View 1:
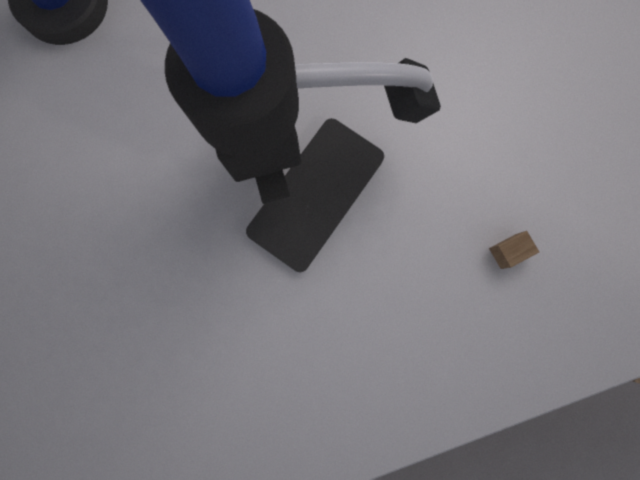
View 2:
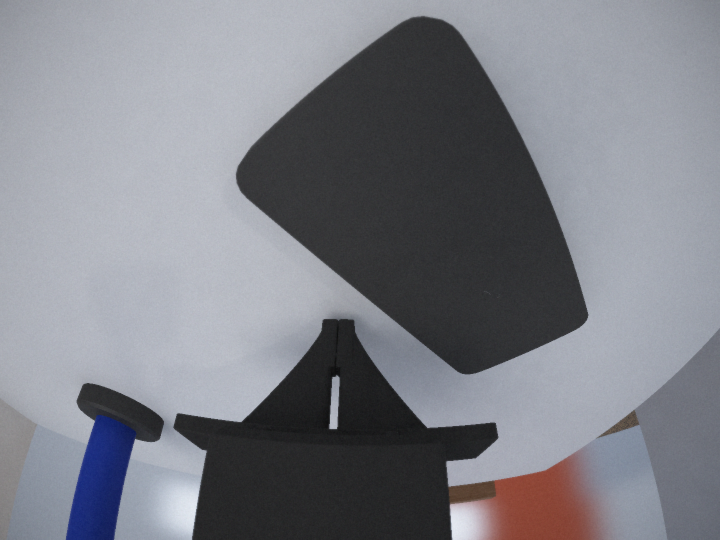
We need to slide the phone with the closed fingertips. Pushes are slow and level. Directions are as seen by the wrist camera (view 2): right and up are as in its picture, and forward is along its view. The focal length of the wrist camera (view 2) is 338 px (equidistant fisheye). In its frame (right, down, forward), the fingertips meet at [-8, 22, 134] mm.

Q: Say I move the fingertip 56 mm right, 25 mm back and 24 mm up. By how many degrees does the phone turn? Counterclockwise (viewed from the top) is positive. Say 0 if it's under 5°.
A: 26
